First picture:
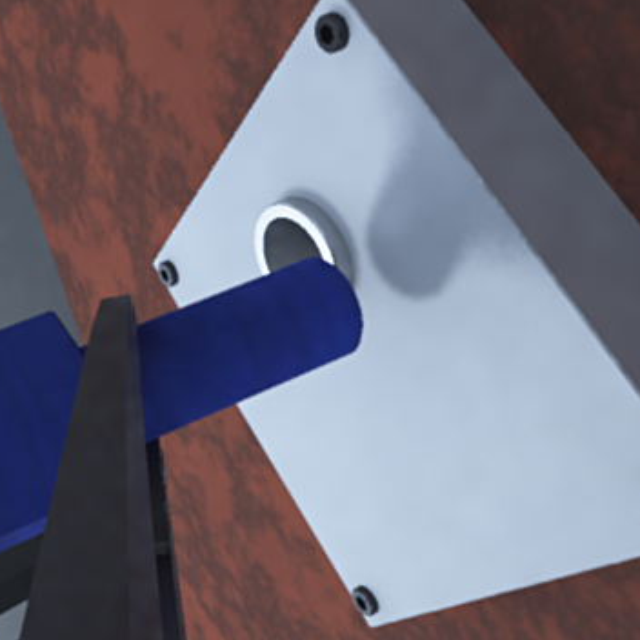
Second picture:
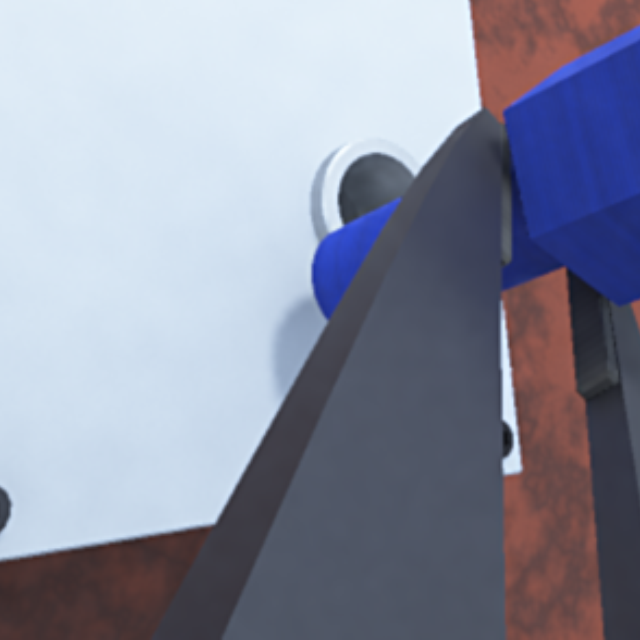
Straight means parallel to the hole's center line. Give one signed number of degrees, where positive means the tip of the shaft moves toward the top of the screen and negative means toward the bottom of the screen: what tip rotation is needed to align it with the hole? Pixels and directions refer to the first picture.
2.8
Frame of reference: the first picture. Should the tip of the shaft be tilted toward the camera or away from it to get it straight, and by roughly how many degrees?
Away from the camera, 7.6°
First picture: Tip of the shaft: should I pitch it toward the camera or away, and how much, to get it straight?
Away, 7.6°
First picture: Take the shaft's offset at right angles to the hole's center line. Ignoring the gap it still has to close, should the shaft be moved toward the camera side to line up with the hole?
No
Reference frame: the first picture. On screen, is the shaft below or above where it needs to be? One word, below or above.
below
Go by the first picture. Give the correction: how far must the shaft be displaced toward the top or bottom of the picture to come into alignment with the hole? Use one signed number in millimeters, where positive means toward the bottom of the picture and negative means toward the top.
-9 mm
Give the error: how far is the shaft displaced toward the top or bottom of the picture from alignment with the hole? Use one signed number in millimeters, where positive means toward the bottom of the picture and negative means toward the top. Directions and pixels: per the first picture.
+9 mm
